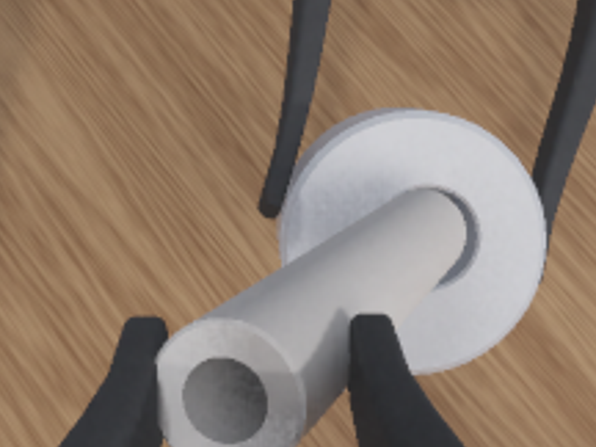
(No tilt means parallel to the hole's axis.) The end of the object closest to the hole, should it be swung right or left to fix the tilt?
It should be swung left.
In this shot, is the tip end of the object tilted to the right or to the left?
It's tilted to the right.
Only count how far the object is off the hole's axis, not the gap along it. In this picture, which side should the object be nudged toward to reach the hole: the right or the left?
It should be nudged toward the right.
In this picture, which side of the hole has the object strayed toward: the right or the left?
It has strayed toward the left.
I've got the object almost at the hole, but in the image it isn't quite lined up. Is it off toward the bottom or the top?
top
